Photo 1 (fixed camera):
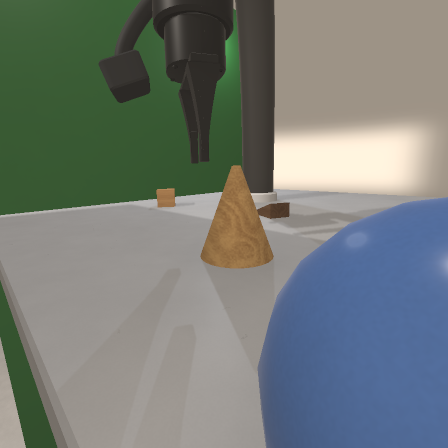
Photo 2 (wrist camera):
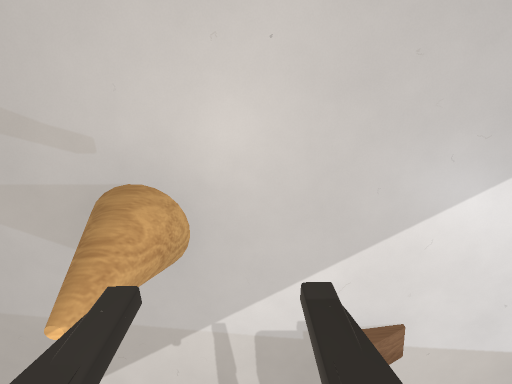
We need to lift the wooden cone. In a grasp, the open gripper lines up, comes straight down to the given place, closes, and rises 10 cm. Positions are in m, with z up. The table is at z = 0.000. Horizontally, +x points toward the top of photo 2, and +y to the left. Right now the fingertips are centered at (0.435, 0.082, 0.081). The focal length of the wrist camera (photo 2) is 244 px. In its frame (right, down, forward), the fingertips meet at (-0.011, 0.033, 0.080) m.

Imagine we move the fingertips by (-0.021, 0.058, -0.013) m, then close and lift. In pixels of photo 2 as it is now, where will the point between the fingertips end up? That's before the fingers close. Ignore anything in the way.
(81, 313)

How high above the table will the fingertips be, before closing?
0.068 m

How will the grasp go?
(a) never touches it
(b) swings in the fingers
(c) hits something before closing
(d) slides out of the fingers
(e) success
e

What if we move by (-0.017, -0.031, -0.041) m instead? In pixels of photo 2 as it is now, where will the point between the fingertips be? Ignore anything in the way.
(292, 260)

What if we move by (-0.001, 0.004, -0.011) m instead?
(212, 272)
